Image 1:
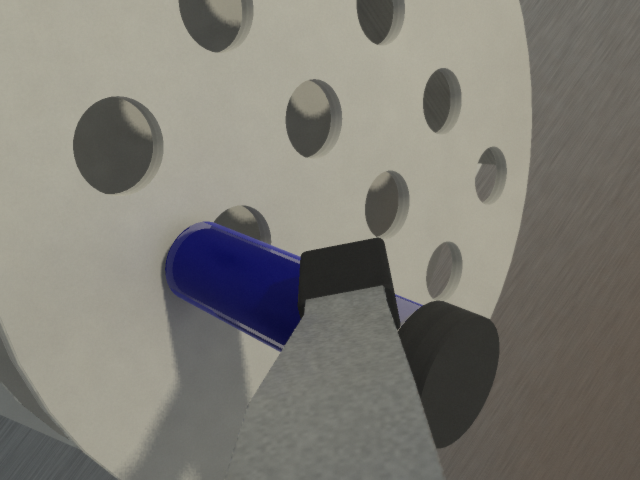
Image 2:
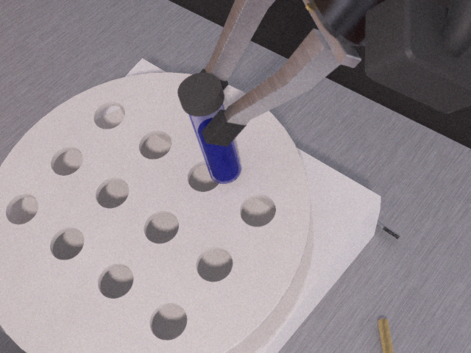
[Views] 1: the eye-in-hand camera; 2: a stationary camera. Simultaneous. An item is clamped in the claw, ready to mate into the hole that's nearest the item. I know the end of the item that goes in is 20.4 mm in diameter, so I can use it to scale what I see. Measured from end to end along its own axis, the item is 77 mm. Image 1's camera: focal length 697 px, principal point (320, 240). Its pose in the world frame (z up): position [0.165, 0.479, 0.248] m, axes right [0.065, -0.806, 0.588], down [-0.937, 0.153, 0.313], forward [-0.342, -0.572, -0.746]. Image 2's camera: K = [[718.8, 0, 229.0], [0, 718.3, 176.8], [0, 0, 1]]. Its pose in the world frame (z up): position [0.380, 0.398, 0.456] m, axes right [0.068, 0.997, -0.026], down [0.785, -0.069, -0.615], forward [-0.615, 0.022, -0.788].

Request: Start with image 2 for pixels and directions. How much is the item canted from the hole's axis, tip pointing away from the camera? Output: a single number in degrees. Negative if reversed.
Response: -7.1
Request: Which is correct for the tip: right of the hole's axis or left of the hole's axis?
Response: right
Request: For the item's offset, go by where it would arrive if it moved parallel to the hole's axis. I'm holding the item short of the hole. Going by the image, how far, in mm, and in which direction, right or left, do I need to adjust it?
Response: 13.6 mm, left
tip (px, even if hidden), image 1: (198, 260)
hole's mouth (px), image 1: (239, 247)
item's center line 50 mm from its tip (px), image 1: (347, 329)
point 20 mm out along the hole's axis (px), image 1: (290, 259)
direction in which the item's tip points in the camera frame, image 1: [-0.71, -0.26, 0.65]
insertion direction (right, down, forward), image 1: [-0.70, -0.14, 0.70]
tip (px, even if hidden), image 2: (225, 171)
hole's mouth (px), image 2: (204, 176)
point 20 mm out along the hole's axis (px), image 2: (198, 160)
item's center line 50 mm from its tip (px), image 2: (209, 120)
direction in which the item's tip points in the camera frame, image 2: [0.18, 0.57, 0.80]
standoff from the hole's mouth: 1.3 mm
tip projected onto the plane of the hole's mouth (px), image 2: (226, 172)
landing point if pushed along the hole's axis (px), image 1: (195, 259)
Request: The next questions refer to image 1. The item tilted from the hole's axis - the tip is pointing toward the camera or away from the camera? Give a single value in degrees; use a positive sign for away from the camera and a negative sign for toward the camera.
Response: -3.7
